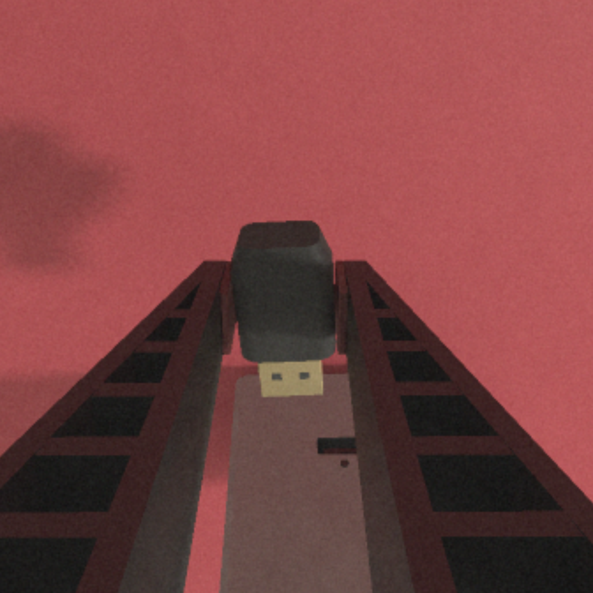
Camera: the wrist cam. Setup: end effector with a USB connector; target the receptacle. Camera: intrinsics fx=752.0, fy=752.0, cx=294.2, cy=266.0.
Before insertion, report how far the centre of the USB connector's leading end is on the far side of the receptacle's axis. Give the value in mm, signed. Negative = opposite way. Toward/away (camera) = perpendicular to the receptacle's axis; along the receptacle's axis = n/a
-13.1
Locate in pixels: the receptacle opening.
[343, 445]
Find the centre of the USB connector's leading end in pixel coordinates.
[292, 388]
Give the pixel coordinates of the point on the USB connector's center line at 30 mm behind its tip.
[282, 269]
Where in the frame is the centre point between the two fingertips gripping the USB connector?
[285, 290]
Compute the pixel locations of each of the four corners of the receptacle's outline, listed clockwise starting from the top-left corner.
[316, 437], [368, 436], [370, 453], [317, 454]
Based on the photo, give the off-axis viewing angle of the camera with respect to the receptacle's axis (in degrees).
39°
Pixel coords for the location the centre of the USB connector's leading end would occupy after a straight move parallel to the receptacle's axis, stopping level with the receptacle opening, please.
[295, 491]
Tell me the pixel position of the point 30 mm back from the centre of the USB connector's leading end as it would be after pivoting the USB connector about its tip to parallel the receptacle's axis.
[288, 268]
